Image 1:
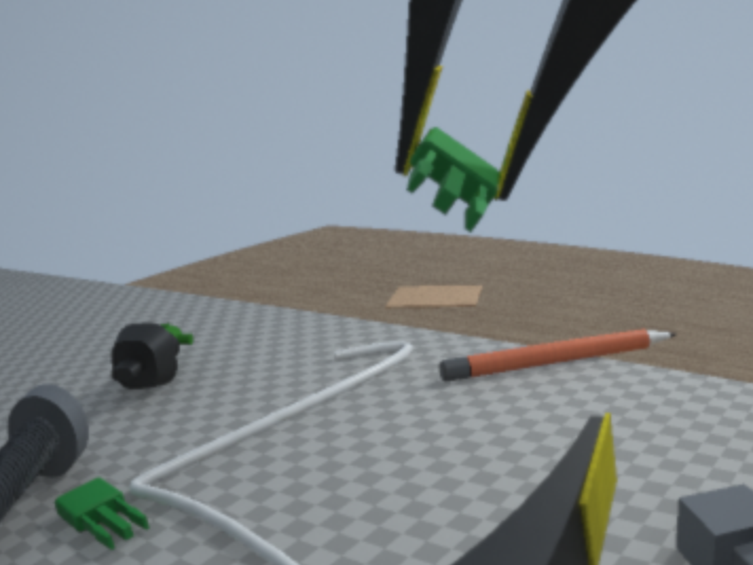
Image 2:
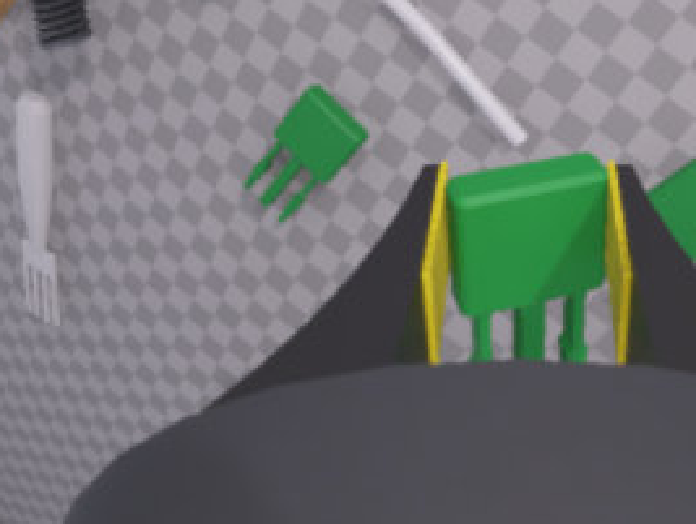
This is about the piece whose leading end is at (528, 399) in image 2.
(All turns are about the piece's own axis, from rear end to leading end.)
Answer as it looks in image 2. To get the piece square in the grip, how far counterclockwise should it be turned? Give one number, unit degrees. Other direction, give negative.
-20

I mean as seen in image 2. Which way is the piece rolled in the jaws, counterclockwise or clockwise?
counterclockwise

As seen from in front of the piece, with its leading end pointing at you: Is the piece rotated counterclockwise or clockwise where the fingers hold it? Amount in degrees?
clockwise, 20 degrees

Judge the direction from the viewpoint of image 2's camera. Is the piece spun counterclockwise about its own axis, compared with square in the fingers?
yes
